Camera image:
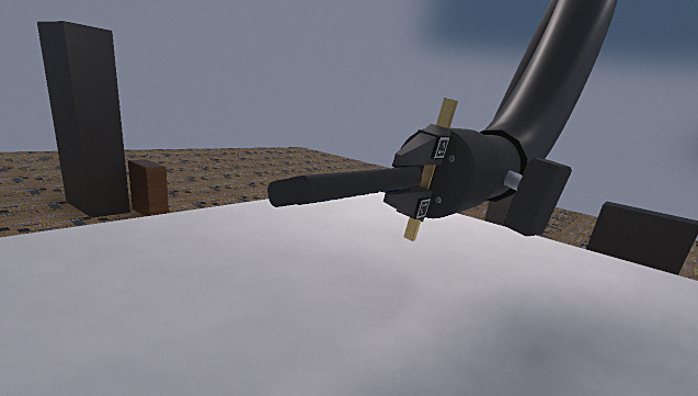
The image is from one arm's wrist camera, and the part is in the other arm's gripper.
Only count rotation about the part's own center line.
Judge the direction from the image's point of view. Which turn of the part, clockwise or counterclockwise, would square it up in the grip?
clockwise

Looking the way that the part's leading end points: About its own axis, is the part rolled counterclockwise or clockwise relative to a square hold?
clockwise

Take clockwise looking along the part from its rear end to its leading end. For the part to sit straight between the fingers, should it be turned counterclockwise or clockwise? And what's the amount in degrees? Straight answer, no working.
26° counterclockwise

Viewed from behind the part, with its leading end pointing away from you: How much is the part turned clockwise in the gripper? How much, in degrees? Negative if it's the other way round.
26
